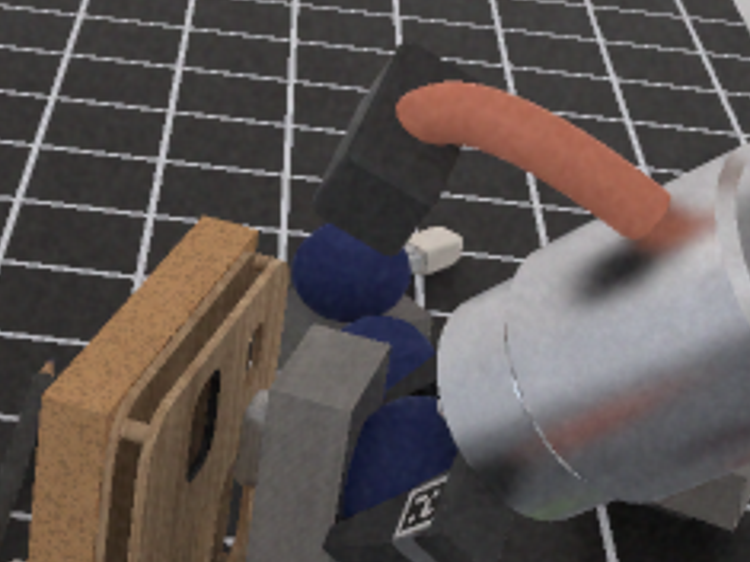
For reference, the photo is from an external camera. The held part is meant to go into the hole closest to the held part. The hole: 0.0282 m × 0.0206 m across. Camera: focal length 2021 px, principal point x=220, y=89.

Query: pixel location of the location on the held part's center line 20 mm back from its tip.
x=318, y=455
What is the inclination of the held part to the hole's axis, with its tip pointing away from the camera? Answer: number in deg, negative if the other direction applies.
0
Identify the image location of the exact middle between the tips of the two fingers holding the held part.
x=362, y=475
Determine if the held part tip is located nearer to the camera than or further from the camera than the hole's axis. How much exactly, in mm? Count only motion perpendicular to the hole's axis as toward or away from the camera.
Unclear from this view: probably between 1 mm nearer and 14 mm further. I'd look again from closer, or from another side.
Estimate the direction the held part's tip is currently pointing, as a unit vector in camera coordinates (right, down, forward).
[-0.94, -0.22, 0.27]
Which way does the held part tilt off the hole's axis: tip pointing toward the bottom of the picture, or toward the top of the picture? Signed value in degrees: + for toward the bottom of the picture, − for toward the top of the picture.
0
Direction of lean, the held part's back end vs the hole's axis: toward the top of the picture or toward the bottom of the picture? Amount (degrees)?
0°
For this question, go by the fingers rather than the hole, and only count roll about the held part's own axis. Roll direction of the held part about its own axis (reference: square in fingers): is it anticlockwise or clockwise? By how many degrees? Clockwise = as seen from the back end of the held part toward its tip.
Clockwise, 18°
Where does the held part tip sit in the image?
x=248, y=435
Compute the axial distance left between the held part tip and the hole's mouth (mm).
12 mm
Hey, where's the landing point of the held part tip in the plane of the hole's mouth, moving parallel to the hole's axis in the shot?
x=206, y=423
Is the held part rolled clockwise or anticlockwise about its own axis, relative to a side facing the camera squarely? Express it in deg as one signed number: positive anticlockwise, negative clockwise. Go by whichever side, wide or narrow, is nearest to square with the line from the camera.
33
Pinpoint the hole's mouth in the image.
x=203, y=426
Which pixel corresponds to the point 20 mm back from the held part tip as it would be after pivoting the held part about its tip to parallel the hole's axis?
x=318, y=455
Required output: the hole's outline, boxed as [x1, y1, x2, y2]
[187, 372, 219, 479]
